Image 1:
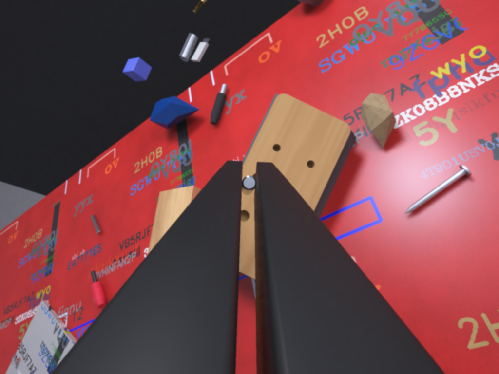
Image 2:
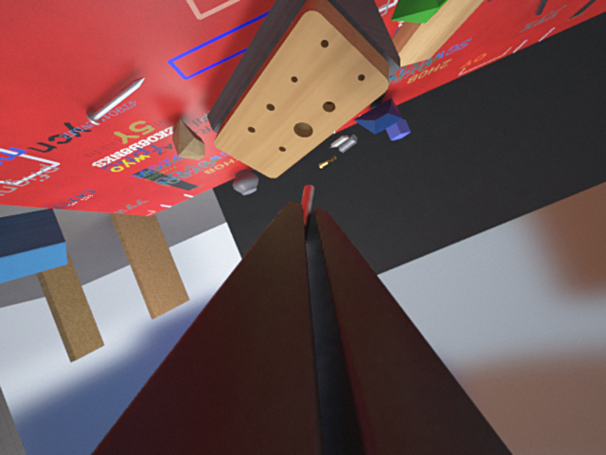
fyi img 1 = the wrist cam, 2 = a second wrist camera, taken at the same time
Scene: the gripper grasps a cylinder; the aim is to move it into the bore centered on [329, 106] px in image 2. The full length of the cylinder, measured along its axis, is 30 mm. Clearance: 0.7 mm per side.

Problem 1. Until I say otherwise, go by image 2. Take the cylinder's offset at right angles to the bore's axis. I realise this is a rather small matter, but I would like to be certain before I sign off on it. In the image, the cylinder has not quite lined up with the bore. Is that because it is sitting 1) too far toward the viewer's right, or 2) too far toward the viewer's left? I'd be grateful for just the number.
2
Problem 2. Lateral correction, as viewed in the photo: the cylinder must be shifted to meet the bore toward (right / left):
Right
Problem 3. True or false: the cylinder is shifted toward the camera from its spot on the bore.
False
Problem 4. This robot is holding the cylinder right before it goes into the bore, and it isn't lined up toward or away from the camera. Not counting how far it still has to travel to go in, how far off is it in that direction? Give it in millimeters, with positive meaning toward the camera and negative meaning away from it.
-11.8 mm
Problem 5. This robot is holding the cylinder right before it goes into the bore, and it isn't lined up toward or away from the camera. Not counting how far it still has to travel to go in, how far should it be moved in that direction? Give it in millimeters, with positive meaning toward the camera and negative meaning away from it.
+11.8 mm
